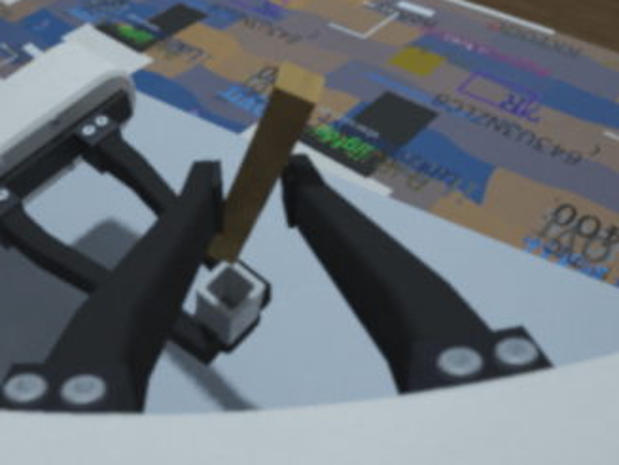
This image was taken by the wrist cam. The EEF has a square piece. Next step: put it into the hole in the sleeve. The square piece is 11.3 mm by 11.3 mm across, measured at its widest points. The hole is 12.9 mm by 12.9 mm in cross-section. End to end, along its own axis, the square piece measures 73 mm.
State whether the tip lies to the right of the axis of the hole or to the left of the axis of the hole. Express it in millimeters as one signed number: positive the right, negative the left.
-4.0
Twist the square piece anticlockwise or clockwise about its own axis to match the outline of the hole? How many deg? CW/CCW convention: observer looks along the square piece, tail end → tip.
clockwise, 23 degrees
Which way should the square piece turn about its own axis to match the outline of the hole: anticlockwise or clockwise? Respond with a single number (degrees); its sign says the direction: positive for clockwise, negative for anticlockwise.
23
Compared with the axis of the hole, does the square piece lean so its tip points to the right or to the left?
left
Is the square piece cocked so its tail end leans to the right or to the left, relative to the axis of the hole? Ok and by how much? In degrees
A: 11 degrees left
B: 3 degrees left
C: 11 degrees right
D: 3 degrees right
C
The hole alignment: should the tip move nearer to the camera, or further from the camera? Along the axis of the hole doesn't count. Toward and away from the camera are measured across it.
nearer
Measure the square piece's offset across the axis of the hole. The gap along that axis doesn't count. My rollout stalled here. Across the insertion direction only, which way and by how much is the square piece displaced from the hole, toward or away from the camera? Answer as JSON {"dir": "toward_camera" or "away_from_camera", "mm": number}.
{"dir": "away_from_camera", "mm": 5.3}
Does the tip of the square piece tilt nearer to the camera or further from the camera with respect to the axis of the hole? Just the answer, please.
nearer
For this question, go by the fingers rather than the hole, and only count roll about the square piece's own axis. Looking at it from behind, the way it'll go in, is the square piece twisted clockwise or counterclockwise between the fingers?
clockwise
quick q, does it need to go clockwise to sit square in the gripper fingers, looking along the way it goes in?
no
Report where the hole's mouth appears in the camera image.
[230, 287]
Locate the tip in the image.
[223, 246]
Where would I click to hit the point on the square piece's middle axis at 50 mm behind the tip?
[271, 144]
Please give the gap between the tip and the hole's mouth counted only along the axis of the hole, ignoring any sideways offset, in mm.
20.3 mm
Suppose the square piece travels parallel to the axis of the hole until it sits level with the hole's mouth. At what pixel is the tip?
[220, 272]
